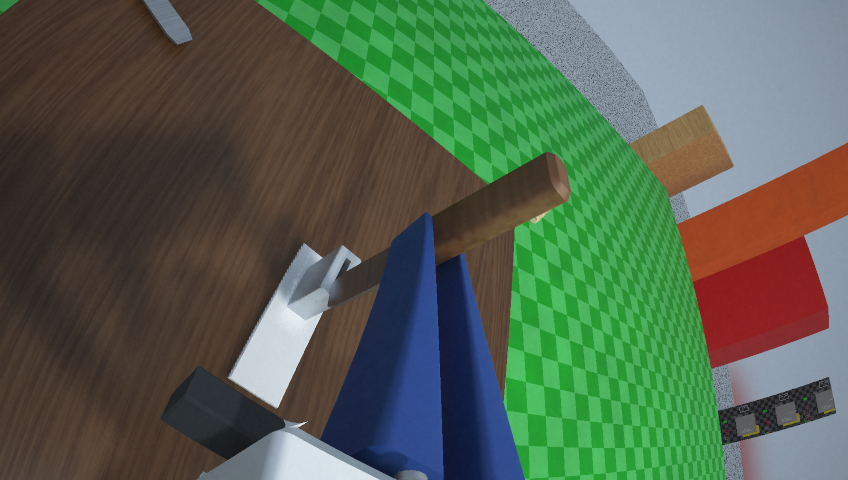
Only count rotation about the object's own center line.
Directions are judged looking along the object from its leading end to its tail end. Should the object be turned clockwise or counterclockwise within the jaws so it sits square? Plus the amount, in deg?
13° counterclockwise

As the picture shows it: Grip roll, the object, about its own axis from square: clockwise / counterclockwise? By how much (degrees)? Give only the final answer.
13° counterclockwise

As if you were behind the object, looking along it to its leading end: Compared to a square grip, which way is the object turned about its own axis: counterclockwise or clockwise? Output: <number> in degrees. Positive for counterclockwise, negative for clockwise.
+13
